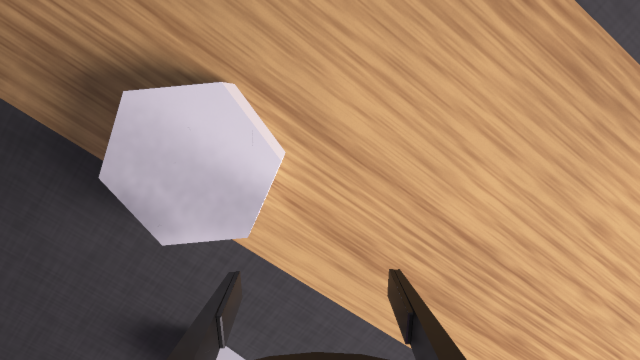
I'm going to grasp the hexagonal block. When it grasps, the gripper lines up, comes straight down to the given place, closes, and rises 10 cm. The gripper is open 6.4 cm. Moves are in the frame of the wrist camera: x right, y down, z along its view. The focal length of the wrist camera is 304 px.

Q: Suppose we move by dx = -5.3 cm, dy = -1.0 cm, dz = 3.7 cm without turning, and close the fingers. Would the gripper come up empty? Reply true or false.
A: true
